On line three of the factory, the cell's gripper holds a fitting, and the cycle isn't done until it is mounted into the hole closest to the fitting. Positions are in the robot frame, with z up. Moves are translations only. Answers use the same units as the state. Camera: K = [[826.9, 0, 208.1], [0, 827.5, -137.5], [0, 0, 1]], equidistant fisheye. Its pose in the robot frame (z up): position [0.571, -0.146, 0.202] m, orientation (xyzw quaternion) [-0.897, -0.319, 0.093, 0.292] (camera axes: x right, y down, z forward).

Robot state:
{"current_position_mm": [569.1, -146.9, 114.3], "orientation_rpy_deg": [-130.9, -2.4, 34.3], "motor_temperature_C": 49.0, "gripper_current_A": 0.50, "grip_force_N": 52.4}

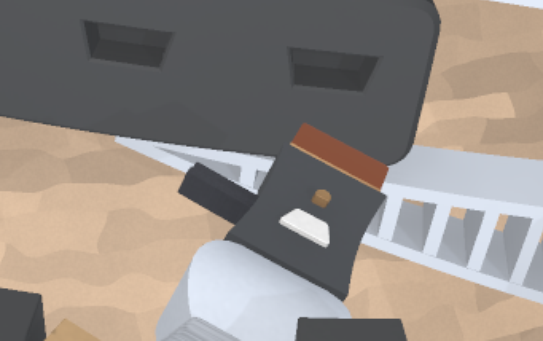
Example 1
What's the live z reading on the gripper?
114.3
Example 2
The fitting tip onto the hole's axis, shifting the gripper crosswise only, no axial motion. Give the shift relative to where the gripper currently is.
[1.8, -0.6, -1.7]
